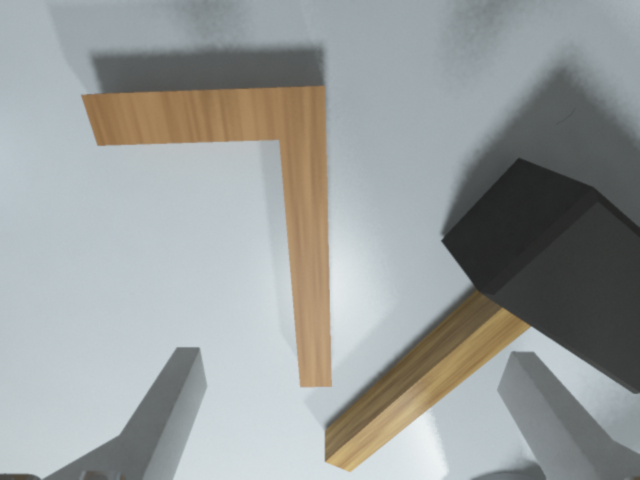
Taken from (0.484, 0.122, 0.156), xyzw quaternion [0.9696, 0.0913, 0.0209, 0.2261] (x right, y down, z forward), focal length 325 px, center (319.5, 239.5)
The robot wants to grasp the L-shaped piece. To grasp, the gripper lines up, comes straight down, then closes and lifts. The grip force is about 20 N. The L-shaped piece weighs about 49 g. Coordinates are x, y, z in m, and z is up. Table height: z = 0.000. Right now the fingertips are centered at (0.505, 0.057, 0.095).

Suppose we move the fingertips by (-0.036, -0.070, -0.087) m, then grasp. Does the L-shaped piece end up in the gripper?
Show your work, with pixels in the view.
Open fingertips: (184, 326) and (318, 328)
Their height above the table: 0.008 m
Way in: a finger hits the L-shaped piece at (328, 329).
Answer: No

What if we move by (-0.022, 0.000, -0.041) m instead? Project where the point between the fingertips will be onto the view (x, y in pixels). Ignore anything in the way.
(284, 272)

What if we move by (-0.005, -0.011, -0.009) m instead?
(326, 371)

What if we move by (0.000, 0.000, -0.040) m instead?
(344, 283)

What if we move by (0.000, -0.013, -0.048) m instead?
(335, 297)

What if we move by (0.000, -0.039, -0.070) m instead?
(323, 313)

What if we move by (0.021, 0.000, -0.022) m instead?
(410, 324)

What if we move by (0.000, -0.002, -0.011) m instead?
(349, 342)

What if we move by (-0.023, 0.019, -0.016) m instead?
(282, 262)
